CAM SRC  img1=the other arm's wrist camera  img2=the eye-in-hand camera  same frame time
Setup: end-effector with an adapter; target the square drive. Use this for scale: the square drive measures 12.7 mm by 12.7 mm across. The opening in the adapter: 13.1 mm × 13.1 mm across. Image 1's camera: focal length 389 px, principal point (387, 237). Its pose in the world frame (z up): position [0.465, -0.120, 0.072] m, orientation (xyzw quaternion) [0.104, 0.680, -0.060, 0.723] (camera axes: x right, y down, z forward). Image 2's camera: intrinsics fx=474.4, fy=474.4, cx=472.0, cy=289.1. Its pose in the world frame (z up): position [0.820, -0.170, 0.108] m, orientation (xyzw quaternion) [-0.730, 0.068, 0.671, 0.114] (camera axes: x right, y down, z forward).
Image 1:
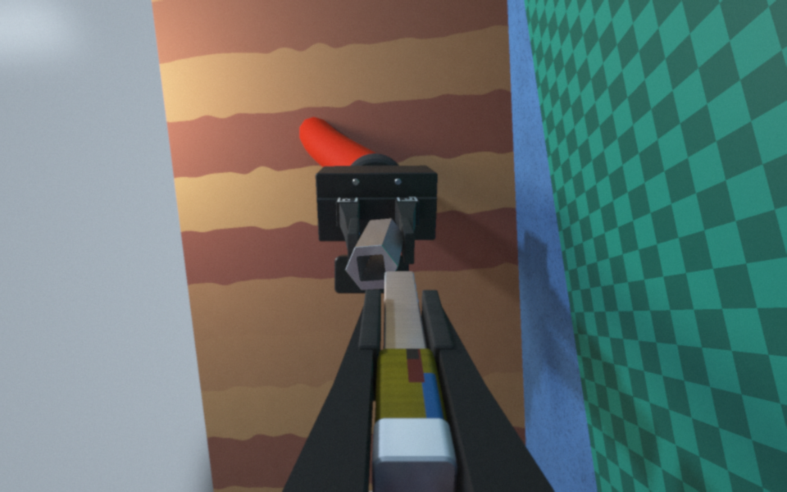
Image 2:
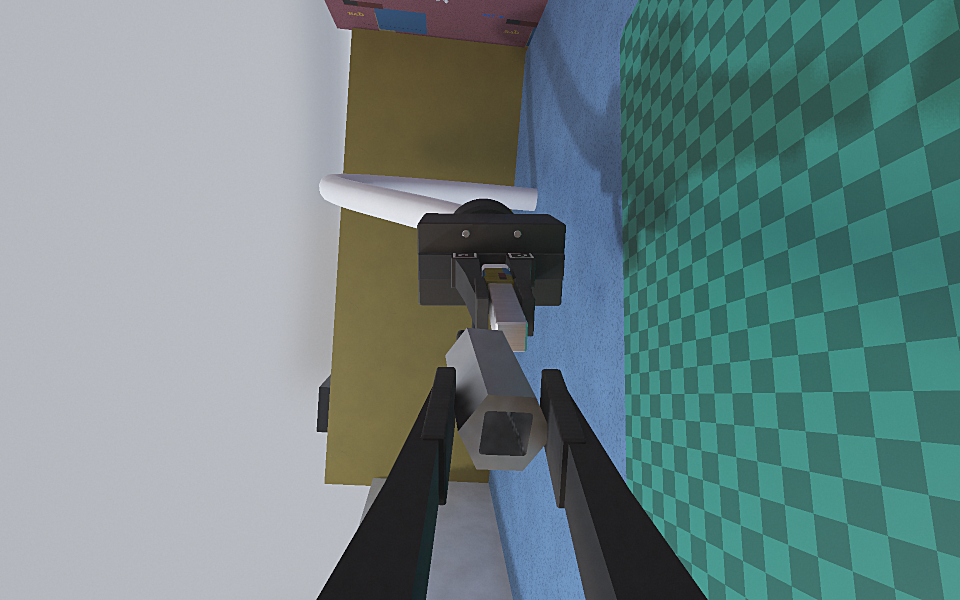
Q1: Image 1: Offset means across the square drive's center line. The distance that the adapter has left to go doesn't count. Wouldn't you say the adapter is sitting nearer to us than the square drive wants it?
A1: Yes
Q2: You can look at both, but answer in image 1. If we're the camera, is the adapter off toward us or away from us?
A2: toward us
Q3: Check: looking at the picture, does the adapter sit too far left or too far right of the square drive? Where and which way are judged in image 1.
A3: Too far left
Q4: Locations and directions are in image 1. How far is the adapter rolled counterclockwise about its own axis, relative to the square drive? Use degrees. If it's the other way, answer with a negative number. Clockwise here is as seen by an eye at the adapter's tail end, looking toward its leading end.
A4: -7
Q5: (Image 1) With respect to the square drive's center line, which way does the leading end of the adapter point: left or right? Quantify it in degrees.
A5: 6° left
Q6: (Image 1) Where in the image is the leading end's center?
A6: (371, 268)
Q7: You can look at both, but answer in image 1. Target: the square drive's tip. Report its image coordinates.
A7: (399, 284)
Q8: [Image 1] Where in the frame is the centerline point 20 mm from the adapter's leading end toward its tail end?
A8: (376, 254)
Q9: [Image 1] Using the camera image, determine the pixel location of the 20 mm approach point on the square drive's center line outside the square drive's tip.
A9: (397, 267)
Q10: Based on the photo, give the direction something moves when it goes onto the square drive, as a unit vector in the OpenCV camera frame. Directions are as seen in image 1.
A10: [0.00, 0.29, -0.96]
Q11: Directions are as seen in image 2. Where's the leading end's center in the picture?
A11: (480, 357)
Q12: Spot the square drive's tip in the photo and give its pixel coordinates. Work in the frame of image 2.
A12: (511, 338)
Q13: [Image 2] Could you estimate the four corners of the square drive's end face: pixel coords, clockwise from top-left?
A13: (498, 325), (525, 325), (524, 350), (497, 350)
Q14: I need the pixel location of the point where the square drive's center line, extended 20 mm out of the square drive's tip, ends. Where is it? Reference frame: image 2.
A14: (517, 358)
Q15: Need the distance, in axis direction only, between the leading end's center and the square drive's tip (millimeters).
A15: 15
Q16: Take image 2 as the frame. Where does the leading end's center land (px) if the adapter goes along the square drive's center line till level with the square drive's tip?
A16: (479, 342)
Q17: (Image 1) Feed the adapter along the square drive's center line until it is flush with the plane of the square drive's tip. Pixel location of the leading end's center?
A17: (370, 280)
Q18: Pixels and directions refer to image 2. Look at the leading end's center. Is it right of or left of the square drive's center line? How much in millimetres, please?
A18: 13 mm left
